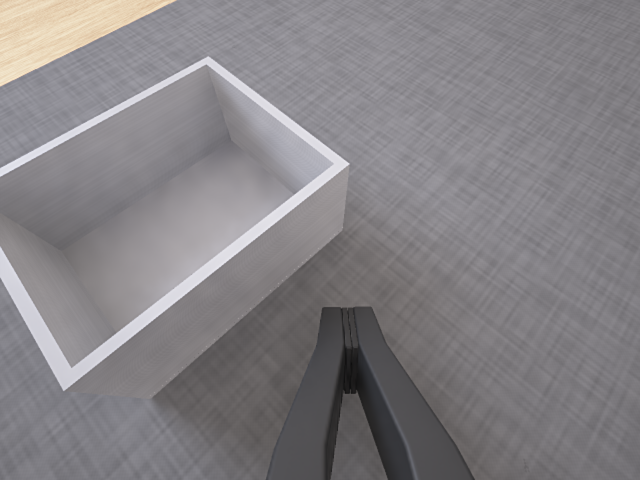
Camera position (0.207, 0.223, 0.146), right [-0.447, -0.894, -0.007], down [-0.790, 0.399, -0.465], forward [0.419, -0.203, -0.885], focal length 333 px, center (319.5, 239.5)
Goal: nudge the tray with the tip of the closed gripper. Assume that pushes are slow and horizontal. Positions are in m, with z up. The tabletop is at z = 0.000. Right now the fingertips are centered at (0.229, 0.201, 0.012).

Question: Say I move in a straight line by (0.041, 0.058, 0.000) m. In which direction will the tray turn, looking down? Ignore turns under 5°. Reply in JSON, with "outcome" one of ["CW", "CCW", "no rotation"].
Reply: {"outcome": "CW"}

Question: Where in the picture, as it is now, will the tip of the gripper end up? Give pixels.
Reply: (176, 303)

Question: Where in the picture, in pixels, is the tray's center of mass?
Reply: (186, 221)
